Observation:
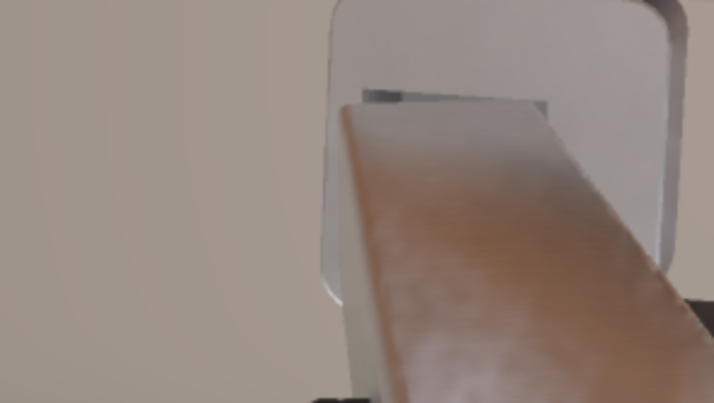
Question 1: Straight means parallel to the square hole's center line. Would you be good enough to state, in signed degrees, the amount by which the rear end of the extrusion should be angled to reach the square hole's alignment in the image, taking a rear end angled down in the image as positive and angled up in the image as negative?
-2°
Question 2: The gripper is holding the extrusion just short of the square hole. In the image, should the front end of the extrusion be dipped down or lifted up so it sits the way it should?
down
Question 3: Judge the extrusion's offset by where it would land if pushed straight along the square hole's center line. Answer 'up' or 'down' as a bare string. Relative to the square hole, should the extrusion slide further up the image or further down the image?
down
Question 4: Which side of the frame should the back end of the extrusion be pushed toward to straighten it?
Left
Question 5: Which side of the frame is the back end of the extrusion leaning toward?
Right
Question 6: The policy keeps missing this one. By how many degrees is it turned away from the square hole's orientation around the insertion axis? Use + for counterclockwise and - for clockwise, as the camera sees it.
3°
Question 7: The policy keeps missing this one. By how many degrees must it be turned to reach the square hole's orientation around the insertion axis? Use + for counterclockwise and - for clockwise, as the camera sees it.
-3°
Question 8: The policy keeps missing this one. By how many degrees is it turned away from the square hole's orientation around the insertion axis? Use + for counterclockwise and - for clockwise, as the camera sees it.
3°
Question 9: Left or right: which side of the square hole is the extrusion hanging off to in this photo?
right
